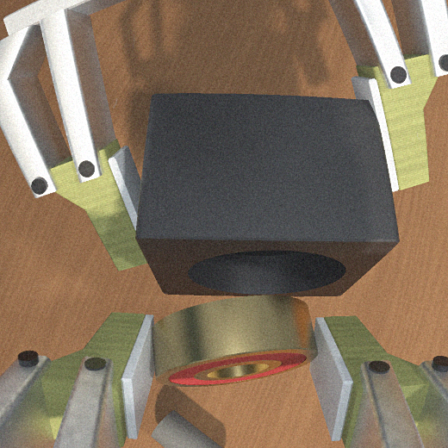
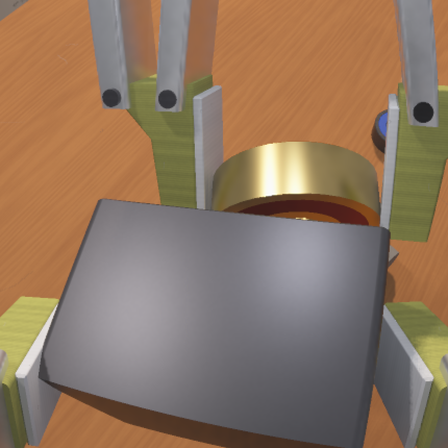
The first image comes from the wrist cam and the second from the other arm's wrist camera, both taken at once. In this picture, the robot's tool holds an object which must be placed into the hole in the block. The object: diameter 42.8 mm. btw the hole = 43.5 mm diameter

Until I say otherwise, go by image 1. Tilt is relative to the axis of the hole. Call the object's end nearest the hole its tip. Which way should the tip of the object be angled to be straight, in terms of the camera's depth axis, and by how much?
Toward the camera, 6.5°
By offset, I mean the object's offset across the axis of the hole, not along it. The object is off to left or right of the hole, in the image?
Left
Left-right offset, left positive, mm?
9.9 mm
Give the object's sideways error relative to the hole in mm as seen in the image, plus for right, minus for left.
-9.9 mm
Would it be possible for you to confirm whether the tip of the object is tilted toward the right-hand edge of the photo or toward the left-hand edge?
It is tilted toward the left-hand edge.
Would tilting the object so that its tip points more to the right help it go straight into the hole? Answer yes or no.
yes
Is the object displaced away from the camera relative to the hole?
Yes
